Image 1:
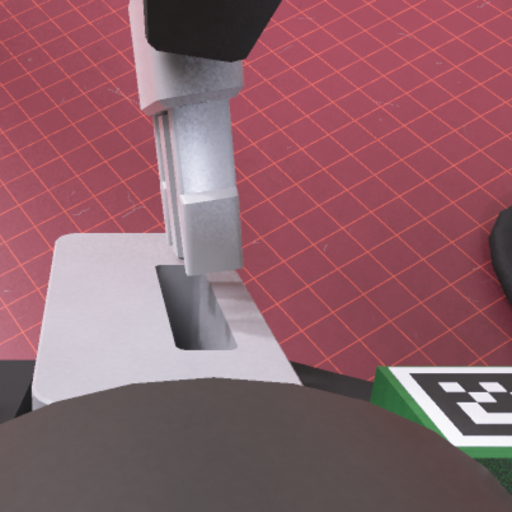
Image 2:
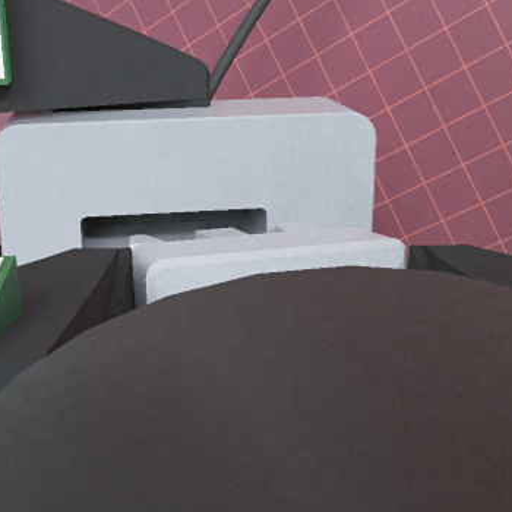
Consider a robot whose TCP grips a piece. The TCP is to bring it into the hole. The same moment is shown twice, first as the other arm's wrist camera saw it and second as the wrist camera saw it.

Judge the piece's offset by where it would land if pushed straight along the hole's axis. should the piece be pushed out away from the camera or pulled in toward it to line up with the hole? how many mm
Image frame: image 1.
pulled in toward the camera, 6.4 mm
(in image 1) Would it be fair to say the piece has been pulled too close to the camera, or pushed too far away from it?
pushed
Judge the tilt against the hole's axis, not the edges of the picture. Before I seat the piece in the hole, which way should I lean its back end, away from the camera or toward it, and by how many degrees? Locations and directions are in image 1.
Toward the camera, by 6 degrees.
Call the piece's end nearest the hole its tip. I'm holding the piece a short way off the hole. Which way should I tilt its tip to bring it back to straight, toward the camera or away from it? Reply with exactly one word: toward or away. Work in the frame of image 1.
away
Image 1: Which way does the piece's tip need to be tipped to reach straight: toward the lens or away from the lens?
Away from the lens, by 6°.
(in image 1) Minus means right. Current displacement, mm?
-0.9 mm
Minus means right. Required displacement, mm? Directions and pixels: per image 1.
0.9 mm
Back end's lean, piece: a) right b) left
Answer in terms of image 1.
b
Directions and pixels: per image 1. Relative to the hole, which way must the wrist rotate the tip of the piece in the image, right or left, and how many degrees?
Left, 10 degrees
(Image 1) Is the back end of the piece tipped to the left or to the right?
left
